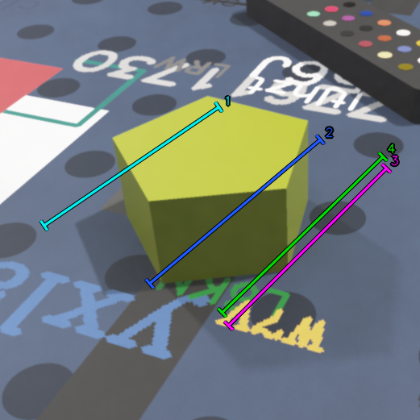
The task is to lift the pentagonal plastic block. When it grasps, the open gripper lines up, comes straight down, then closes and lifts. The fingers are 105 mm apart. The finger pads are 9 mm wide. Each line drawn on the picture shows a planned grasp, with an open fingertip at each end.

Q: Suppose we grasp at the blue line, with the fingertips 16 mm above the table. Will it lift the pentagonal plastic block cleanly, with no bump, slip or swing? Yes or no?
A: Yes
